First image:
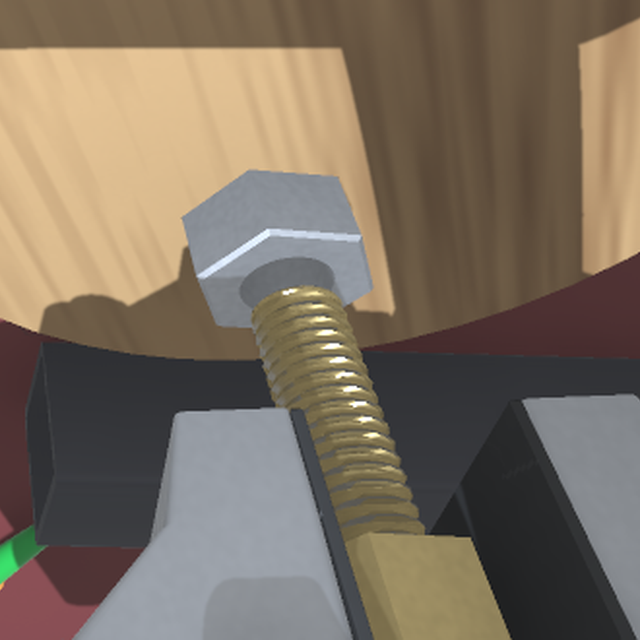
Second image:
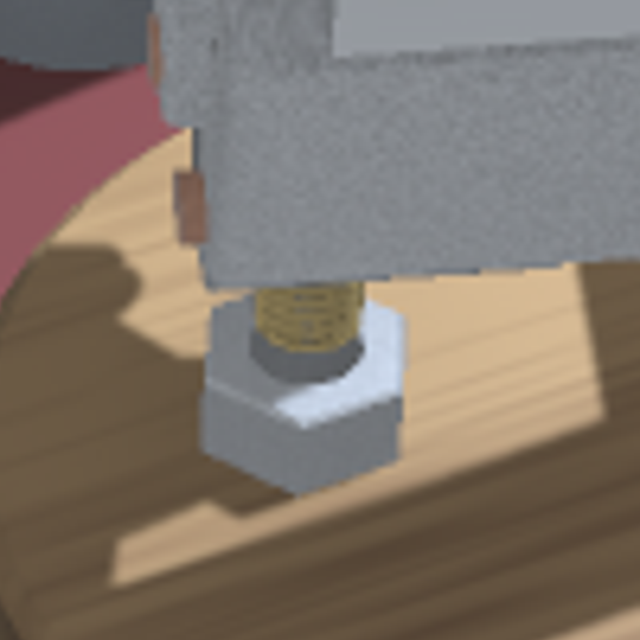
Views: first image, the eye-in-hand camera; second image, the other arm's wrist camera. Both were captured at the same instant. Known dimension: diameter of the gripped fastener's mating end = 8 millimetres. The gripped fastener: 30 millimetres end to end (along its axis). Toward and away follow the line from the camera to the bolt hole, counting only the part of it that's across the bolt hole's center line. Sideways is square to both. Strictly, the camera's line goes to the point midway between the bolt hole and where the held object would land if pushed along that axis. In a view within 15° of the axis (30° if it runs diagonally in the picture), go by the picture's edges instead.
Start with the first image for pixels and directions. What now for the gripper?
It's lined up and straight, so guide it straight in.
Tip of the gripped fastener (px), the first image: (295, 310)
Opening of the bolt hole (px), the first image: (286, 285)
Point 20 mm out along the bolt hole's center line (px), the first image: (359, 509)
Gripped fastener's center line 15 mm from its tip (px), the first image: (349, 477)
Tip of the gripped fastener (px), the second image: (307, 319)
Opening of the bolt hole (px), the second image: (306, 345)
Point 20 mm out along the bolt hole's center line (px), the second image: (318, 128)
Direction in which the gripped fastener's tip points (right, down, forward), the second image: [0.03, 0.68, 0.73]
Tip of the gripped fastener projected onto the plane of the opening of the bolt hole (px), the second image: (306, 345)
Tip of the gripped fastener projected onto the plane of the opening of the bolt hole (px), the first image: (286, 285)
